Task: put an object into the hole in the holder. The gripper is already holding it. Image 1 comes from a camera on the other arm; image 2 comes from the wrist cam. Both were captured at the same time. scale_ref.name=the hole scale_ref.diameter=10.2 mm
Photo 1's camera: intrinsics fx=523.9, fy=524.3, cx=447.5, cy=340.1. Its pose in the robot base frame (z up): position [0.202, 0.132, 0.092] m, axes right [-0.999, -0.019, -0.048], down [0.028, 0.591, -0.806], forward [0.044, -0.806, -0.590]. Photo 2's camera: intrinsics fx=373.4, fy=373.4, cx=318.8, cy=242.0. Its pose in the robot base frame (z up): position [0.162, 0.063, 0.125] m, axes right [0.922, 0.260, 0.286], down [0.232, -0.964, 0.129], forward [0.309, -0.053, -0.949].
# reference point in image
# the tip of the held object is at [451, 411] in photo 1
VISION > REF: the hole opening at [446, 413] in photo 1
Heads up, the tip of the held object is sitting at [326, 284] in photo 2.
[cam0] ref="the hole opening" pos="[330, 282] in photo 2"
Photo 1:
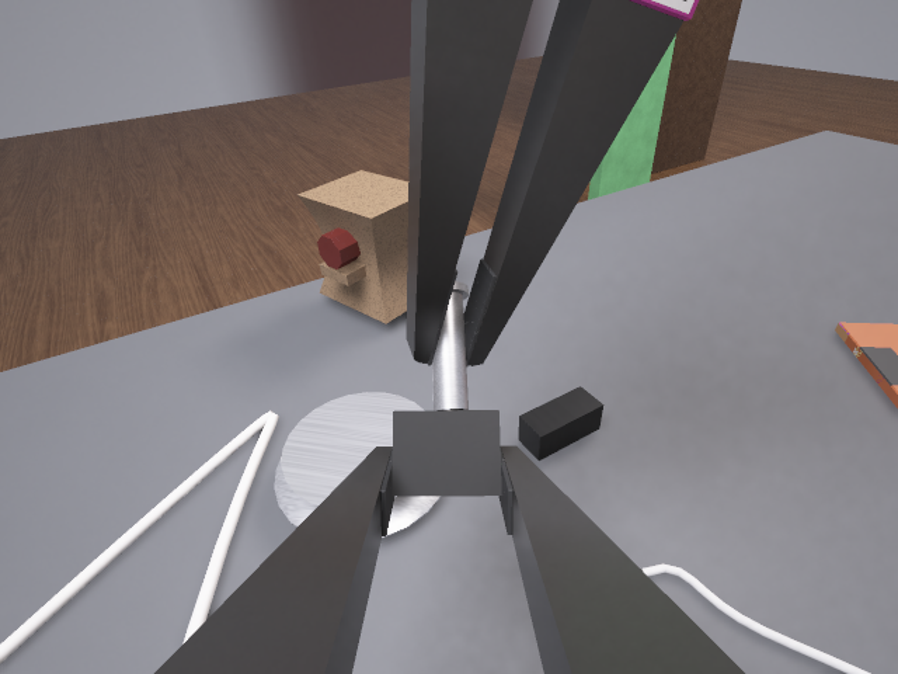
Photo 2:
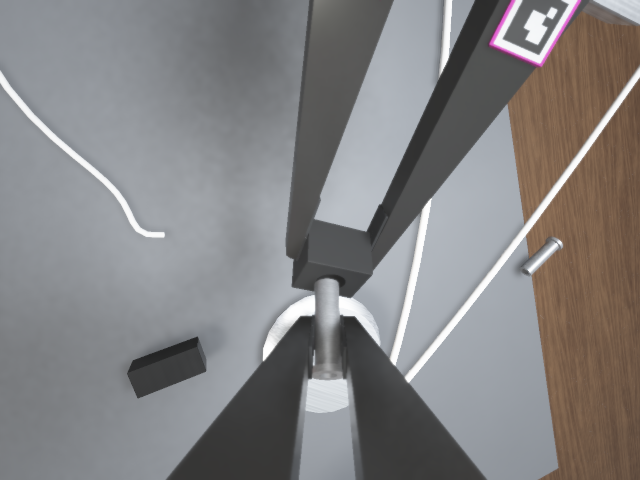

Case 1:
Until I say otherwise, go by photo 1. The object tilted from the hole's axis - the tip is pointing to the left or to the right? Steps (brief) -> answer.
Tip at [451, 411]
20 mm back along its center line: [447, 328]
If it were straight, that would be at [450, 327]
The difference has a component of 2.9 px to the left
At about 4.13 px/mm, that's 2.9 / 4.13 = 0.7 mm
Its back end leans asin(0.7 / 20) = 2° that way, so its tip points to the right
So: Right
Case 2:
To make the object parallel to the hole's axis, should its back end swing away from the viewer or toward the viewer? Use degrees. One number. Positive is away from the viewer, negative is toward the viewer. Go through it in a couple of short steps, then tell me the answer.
Tip at [451, 411]
20 mm back along its center line: [447, 328]
If it were straight, that would be at [450, 327]
The difference has a component of 0.6 px away from the viewer
At about 0.98 px/mm, that's 0.6 / 0.98 = 0.6 mm
Its back end leans asin(0.6 / 20) = 2° that way, so its tip points toward the viewer
So: -2
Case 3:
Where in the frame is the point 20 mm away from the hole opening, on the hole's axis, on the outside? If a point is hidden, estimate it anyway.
[445, 329]
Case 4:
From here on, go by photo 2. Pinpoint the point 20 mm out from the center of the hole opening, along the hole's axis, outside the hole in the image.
[330, 338]
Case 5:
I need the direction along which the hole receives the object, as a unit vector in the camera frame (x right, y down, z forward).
[0.02, -0.81, 0.59]
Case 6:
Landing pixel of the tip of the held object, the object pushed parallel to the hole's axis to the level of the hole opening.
[326, 282]
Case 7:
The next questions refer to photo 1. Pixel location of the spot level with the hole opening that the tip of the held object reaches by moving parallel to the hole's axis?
[451, 414]
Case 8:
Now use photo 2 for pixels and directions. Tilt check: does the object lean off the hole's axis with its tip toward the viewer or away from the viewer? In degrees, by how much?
Toward, 2°
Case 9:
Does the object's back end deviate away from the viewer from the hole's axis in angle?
Yes
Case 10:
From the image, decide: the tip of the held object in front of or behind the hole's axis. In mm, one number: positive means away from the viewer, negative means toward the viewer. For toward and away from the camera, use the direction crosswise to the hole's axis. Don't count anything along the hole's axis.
0.3
